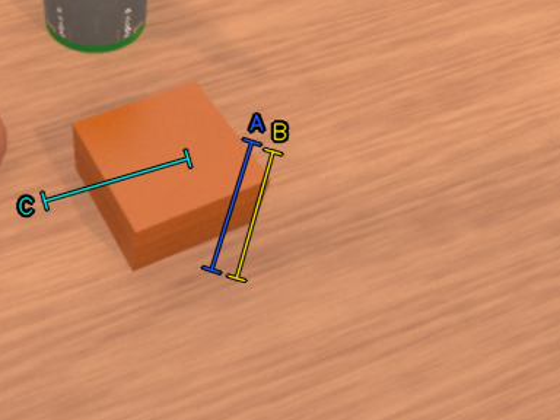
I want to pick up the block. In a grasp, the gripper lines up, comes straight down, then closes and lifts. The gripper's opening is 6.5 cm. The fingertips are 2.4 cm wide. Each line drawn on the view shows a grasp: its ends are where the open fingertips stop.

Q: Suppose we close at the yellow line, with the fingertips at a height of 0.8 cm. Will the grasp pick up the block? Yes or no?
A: No
